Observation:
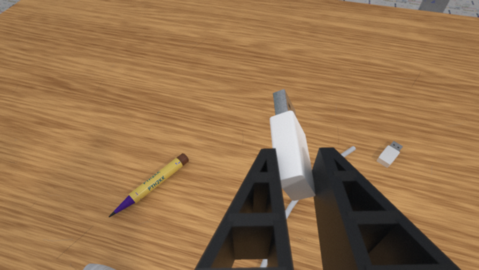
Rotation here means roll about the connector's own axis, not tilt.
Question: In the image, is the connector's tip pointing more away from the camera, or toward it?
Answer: Away

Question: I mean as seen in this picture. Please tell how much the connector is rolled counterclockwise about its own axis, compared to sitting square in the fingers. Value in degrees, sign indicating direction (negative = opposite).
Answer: 26
